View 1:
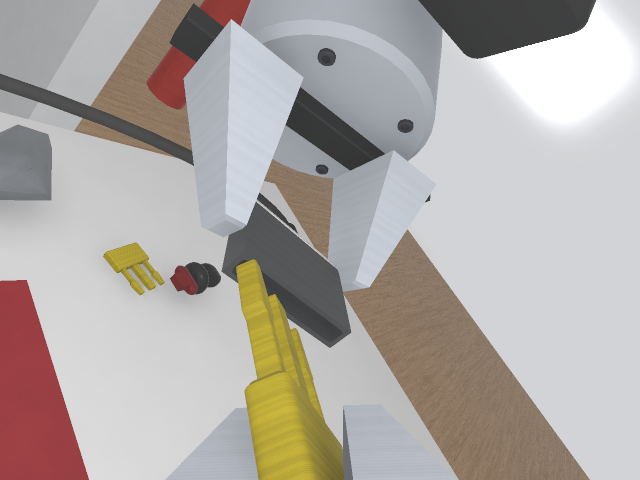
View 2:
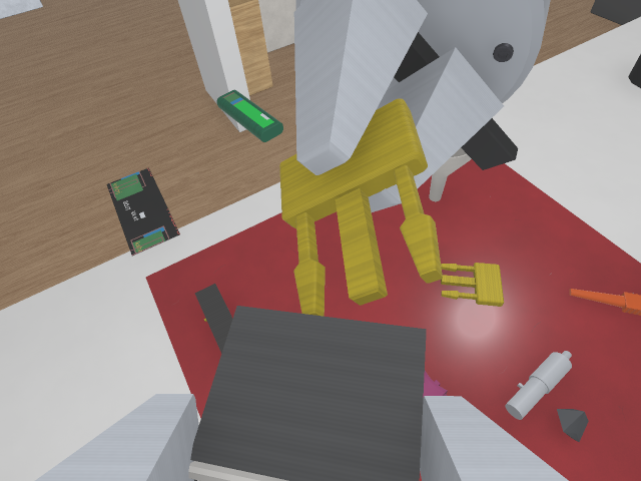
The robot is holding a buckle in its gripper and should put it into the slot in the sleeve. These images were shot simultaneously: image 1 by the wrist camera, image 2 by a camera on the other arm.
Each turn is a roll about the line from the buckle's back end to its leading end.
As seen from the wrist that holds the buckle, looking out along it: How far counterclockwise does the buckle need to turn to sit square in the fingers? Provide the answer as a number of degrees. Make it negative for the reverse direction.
-15.3
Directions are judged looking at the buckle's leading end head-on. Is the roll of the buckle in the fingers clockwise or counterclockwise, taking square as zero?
clockwise
